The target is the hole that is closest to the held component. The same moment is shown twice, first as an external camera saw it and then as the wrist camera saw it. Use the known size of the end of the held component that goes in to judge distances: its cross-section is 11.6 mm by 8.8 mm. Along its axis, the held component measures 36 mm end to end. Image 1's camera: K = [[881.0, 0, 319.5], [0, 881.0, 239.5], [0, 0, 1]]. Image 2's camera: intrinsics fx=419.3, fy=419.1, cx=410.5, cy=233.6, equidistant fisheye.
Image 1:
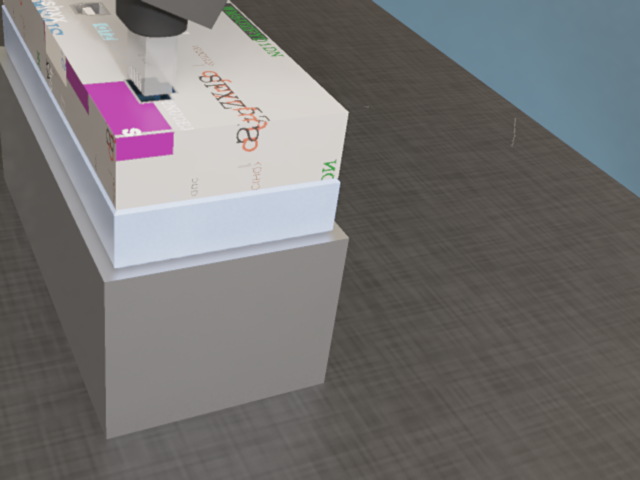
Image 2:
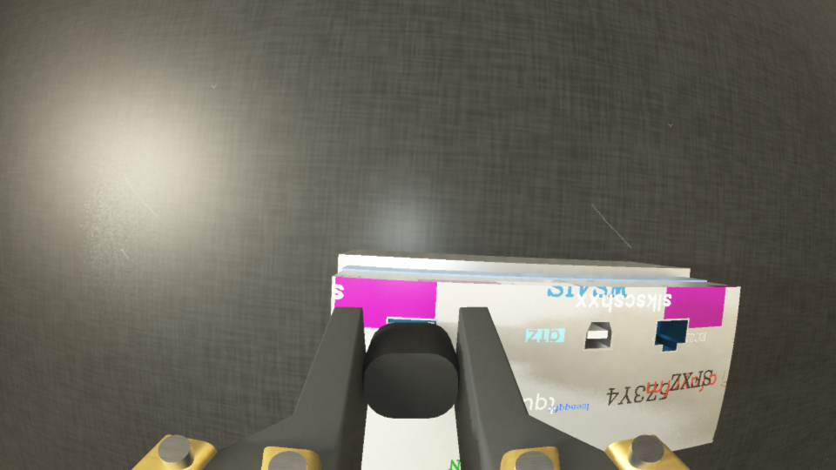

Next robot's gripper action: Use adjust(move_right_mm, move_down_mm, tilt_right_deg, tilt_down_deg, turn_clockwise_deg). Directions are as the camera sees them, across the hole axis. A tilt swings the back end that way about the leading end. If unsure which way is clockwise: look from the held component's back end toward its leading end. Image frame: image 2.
adjust(0.2, 0.0, 1, -1, 3)
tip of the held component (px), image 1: (148, 84)
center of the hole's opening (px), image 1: (148, 89)
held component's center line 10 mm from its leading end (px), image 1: (150, 43)
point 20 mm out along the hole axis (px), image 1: (150, 6)
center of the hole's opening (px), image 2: (411, 333)
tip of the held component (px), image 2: (410, 334)
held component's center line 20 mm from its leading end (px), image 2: (410, 358)
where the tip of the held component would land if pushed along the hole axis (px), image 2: (410, 333)
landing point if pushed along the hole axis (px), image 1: (148, 90)
